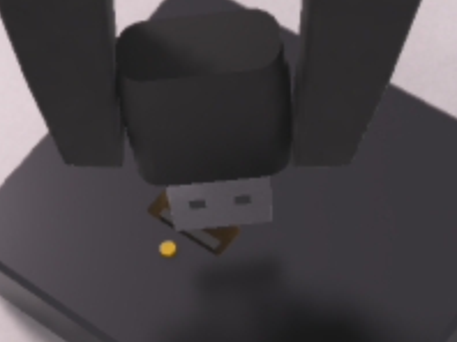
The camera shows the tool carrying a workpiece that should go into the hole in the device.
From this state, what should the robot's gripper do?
Swing the workpiece's rear end 2° left and 3° to the far side, pivoting on its tip. Turn it 41° clockwise, as seen from its rear end. Shift the workpiece 4.0 mm left and 5.2 mm to the far side. Then slide it straight in.
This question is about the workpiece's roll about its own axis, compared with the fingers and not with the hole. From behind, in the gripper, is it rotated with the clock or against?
against
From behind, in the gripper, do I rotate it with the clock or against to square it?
with
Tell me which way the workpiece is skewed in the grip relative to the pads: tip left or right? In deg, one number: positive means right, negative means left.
5
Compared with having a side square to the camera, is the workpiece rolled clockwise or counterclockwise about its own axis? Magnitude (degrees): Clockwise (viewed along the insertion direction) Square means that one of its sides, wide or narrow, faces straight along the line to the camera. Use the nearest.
4° clockwise
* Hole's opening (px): (192, 219)
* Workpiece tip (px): (222, 211)
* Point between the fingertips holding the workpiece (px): (207, 148)
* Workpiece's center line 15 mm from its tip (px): (211, 137)
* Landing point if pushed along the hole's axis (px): (230, 245)
